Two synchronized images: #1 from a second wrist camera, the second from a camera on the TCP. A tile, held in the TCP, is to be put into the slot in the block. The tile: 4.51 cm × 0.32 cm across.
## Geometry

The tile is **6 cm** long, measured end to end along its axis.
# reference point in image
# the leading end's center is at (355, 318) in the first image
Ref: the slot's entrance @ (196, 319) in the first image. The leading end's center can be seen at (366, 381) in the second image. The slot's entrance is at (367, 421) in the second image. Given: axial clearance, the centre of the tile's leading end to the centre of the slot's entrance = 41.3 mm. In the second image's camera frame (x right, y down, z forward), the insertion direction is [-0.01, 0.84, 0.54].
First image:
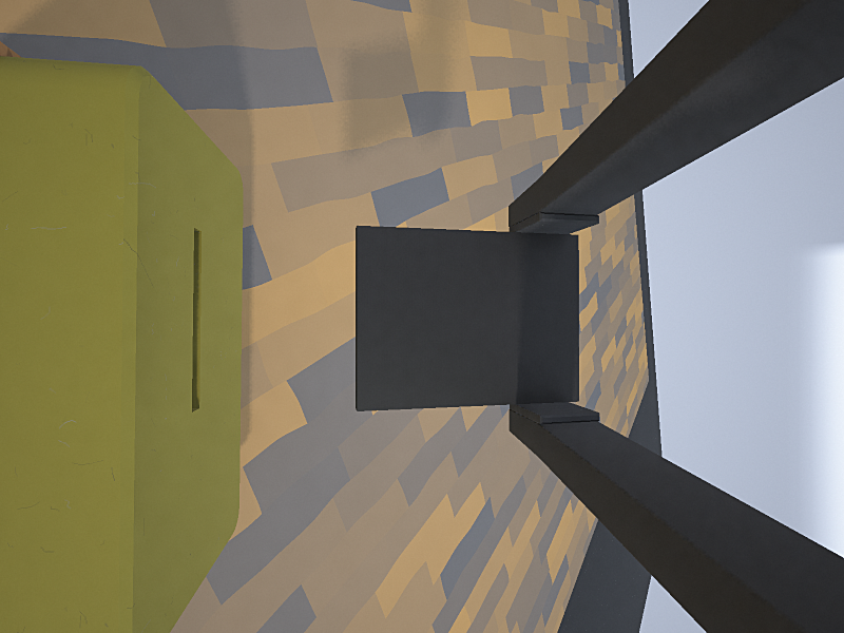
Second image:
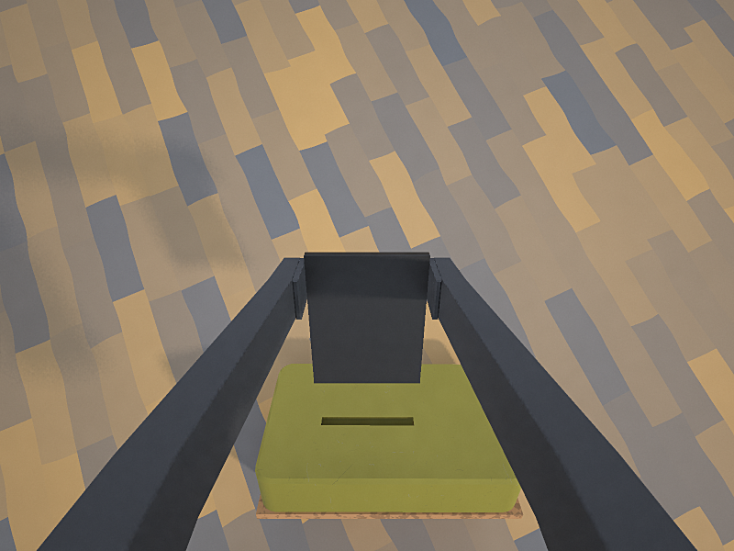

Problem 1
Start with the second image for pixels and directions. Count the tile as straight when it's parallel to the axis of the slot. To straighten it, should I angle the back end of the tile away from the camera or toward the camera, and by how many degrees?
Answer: Toward the camera, 6 degrees
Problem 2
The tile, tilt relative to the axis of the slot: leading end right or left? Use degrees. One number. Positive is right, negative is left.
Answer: 1
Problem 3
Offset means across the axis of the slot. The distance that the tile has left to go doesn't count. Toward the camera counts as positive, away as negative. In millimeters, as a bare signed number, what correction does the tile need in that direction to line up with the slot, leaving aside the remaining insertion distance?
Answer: -11.1
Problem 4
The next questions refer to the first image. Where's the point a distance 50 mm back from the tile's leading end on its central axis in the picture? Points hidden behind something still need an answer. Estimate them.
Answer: (543, 318)
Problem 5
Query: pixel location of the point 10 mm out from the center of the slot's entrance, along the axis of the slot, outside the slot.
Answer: (236, 320)
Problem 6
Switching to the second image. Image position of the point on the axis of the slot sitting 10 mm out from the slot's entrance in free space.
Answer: (367, 408)
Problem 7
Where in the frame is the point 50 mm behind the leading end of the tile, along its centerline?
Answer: (366, 277)
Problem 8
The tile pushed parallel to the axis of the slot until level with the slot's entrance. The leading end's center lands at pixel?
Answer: (365, 440)
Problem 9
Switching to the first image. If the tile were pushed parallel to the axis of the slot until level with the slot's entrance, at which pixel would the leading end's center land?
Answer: (178, 316)
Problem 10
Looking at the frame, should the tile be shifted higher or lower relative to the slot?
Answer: Lower
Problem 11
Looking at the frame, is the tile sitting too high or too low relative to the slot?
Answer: Too high
